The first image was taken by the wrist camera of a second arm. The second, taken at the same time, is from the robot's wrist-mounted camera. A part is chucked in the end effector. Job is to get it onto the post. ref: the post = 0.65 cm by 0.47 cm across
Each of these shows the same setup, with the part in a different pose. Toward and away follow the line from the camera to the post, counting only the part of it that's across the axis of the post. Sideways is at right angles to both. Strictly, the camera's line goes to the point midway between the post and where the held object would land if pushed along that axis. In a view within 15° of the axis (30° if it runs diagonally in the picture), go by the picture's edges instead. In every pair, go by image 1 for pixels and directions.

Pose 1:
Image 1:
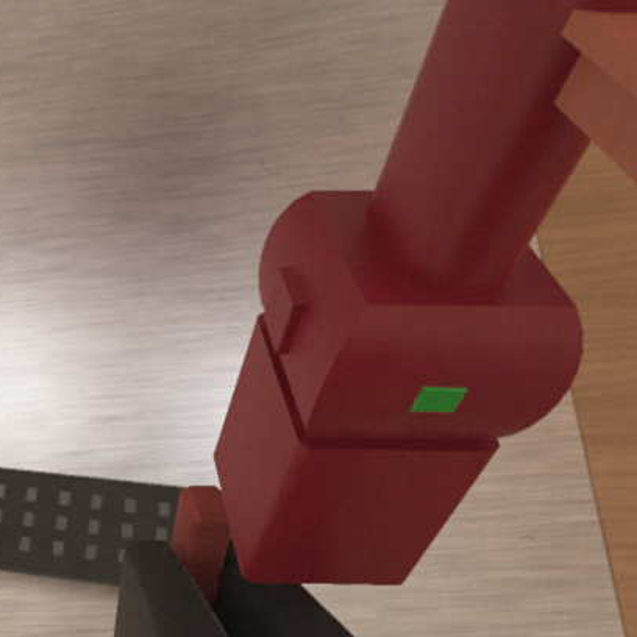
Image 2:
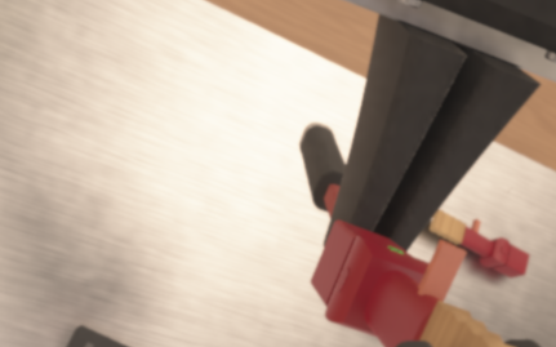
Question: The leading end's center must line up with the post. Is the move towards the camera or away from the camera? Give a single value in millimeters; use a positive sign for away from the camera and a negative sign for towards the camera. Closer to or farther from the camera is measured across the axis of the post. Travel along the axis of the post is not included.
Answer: +3.5
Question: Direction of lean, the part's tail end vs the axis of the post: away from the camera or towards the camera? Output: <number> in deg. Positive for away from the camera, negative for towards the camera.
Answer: -12.8
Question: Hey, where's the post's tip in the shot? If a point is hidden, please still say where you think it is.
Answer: [207, 498]
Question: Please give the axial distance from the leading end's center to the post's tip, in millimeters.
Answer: 3.2

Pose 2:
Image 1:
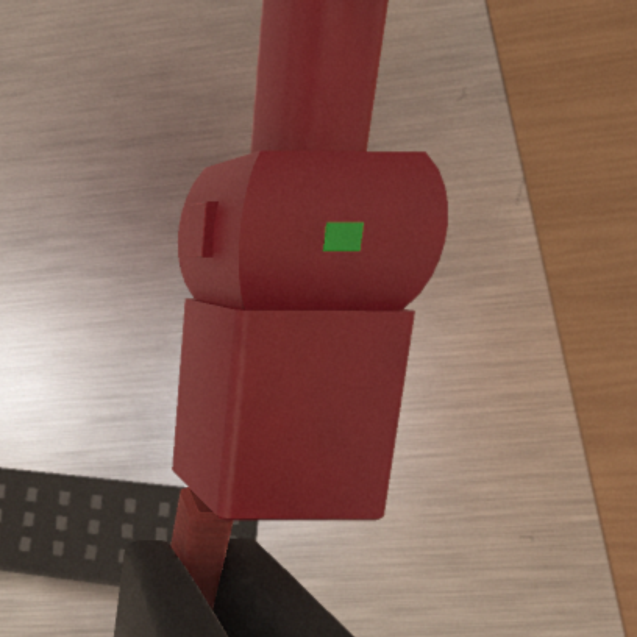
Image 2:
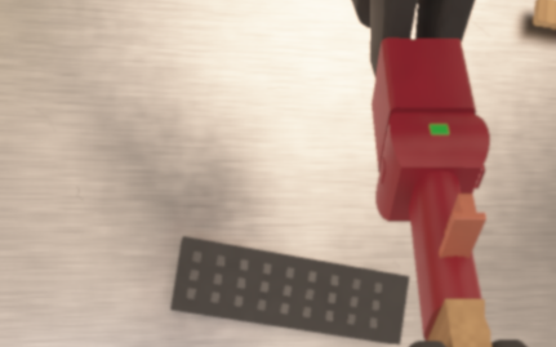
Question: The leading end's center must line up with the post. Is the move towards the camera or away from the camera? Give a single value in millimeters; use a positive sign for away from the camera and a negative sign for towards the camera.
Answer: +4.5
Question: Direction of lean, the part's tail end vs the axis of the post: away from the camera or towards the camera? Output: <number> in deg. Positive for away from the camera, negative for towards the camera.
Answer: +18.0
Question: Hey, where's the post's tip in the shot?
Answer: [207, 498]
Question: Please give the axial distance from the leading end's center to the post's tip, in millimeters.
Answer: 5.3

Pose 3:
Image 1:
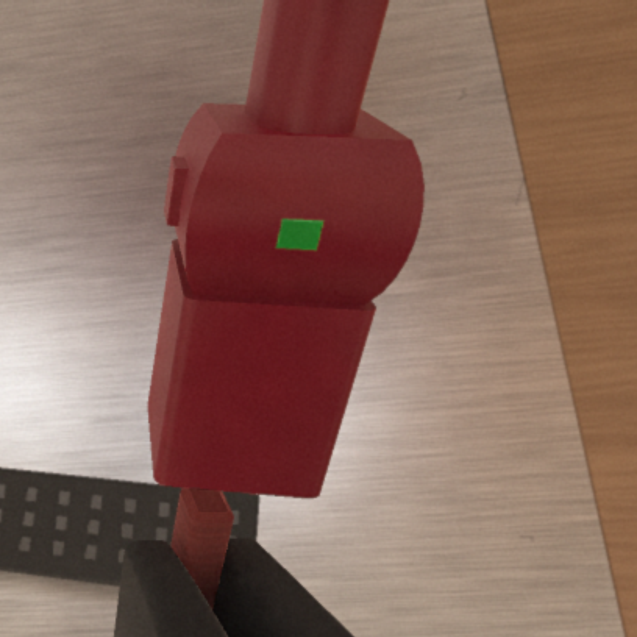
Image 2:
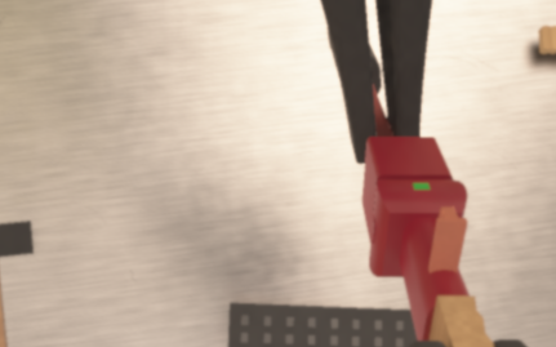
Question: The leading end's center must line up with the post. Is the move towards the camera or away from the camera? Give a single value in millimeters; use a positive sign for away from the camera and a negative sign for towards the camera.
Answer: +2.0
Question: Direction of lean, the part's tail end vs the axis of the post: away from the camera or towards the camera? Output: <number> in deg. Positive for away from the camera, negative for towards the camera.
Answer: +2.0
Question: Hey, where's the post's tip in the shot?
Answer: [207, 498]
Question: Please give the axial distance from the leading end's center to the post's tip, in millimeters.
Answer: 7.9

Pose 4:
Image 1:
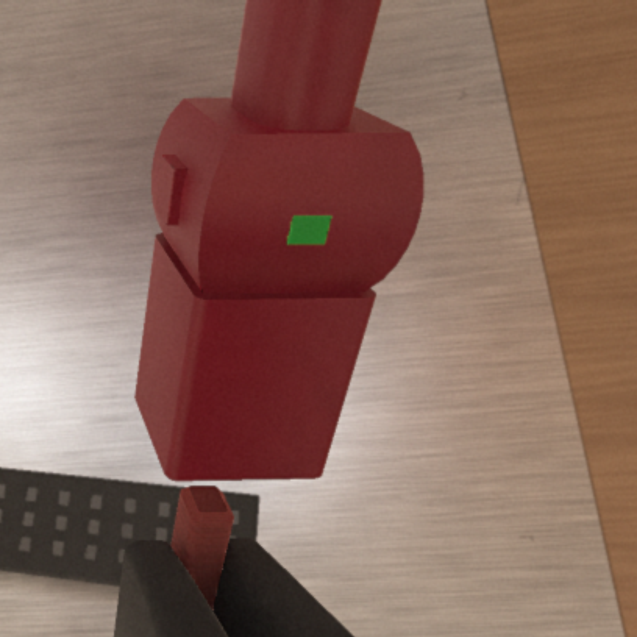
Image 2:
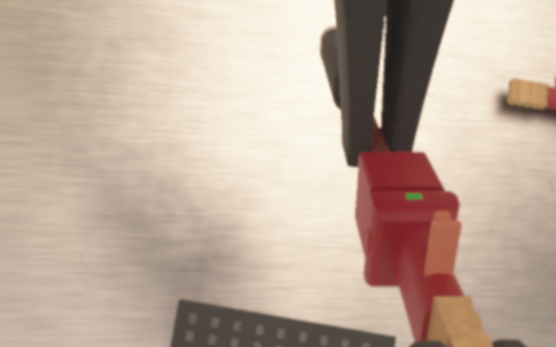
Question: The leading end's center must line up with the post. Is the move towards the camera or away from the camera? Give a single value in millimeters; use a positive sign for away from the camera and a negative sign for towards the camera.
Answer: 0.0
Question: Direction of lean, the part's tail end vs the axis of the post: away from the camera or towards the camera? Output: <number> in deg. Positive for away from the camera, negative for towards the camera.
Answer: 0.0
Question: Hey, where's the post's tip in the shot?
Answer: [207, 498]
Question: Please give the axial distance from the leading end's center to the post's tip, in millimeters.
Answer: 8.2

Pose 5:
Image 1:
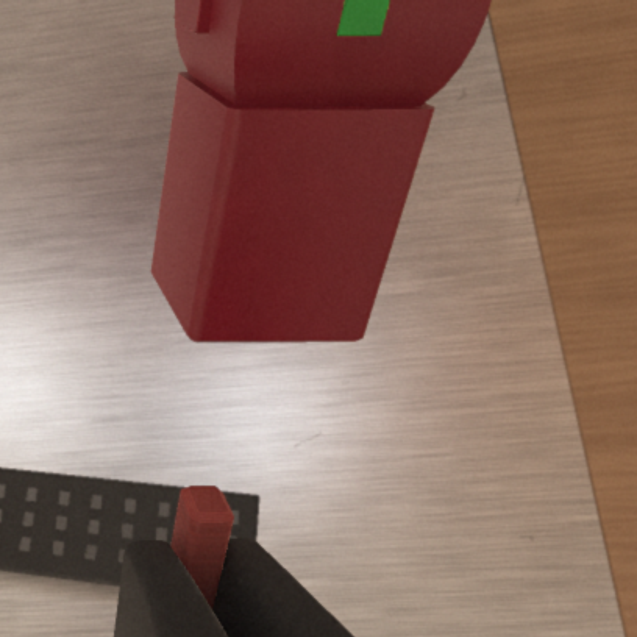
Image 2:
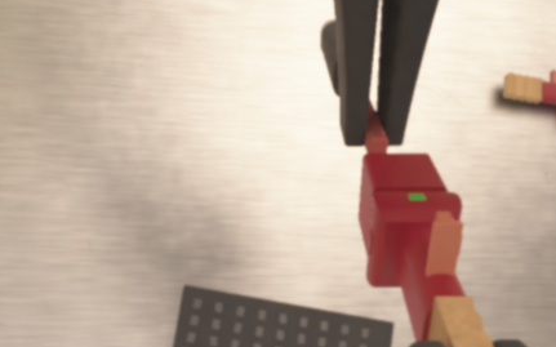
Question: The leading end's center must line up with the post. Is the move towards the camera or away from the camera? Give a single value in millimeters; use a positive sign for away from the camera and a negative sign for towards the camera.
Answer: 0.0
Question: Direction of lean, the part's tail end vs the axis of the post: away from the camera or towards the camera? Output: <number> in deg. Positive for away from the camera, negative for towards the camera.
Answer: 0.0
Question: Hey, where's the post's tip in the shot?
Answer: [207, 498]
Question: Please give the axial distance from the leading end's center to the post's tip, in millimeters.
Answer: 22.5

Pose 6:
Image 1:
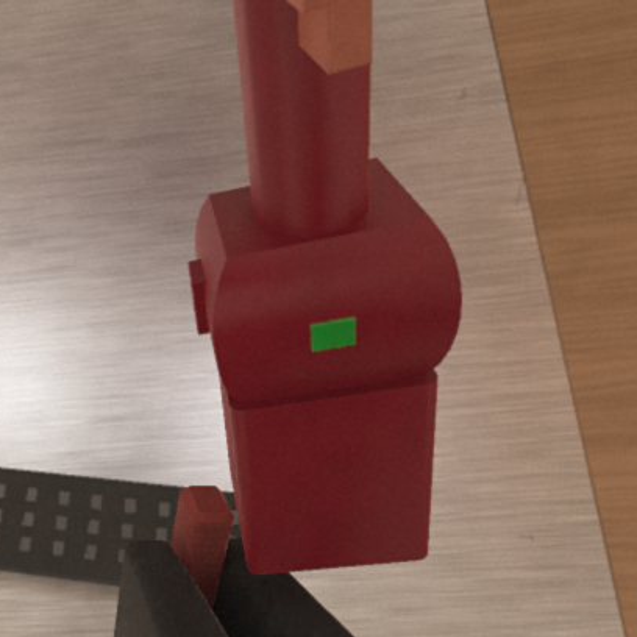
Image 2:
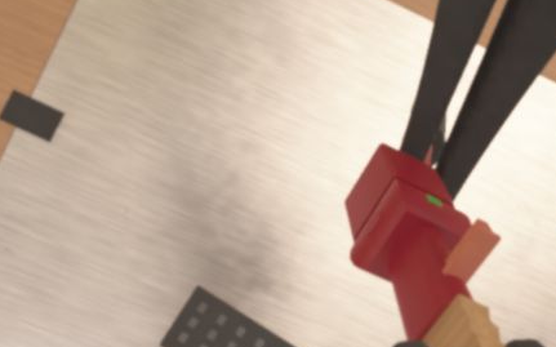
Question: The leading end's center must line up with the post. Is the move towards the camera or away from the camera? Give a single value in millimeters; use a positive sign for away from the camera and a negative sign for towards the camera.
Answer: +3.5
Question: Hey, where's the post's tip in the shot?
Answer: [207, 498]
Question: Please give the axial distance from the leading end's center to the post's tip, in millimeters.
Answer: 4.1
